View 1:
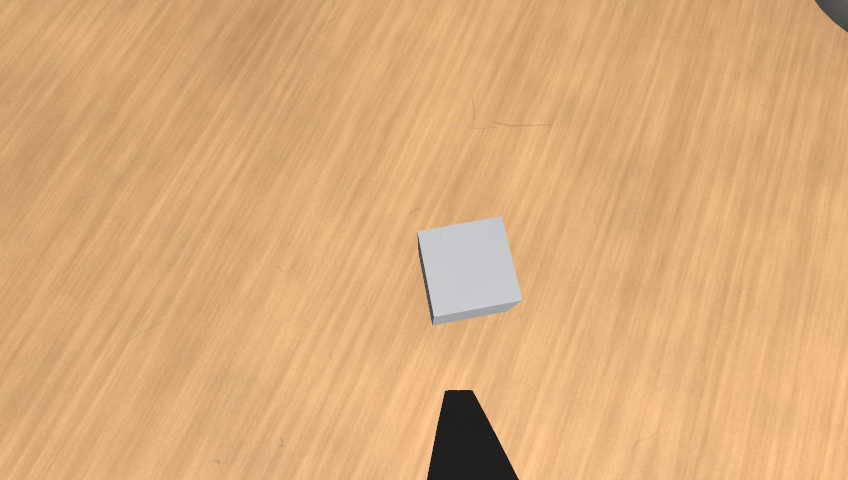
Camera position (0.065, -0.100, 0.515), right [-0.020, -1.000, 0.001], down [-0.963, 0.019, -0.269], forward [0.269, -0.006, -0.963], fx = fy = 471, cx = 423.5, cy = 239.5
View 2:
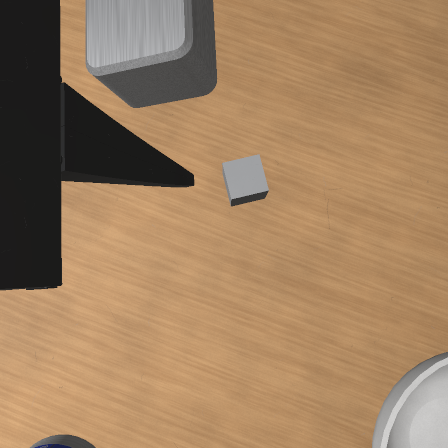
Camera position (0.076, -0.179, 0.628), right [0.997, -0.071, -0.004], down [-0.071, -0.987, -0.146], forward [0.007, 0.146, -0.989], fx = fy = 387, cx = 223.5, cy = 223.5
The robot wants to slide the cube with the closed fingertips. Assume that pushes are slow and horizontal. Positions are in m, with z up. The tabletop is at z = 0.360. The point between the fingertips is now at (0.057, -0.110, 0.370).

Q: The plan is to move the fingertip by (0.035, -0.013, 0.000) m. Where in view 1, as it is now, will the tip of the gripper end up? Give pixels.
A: (495, 278)

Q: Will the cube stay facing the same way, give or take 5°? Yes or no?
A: No
